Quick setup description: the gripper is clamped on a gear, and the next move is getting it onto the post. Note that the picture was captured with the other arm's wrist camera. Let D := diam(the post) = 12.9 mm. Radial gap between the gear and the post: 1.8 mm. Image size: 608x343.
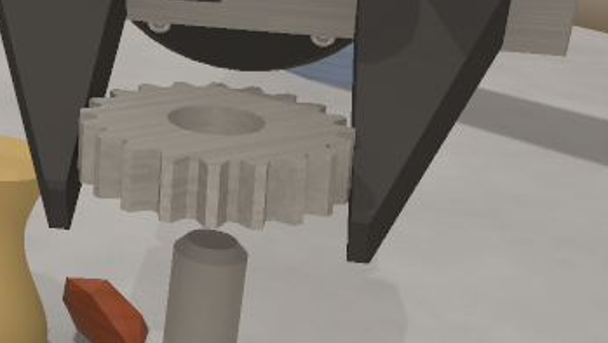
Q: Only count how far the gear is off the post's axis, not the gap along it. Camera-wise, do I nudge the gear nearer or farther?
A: farther

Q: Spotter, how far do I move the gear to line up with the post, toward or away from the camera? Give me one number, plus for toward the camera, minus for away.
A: -1.4 mm

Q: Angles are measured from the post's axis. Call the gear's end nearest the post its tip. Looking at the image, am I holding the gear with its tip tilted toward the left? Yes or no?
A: No

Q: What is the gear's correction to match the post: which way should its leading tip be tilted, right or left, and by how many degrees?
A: Left, 3.2 degrees

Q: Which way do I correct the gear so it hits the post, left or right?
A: right

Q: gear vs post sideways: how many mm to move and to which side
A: 1.2 mm, right

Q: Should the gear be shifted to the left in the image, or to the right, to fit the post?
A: It should be shifted to the right.
